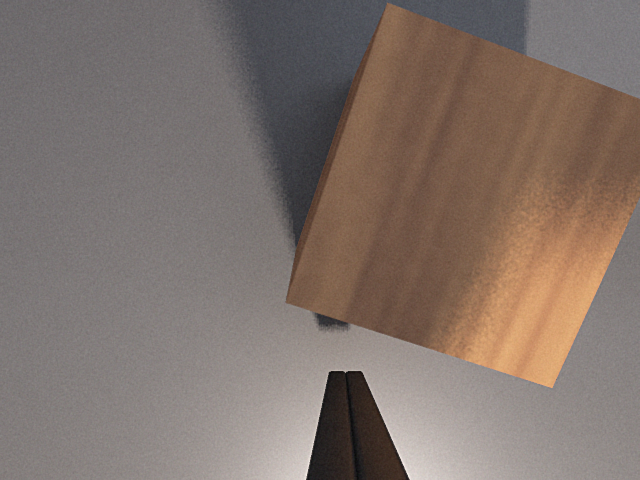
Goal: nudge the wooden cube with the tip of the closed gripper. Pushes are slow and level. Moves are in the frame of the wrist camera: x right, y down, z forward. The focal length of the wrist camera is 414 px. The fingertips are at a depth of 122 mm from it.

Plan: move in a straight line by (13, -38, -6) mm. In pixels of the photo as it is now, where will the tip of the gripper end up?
(394, 256)

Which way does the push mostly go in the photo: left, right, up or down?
up

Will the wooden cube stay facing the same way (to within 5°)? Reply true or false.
true
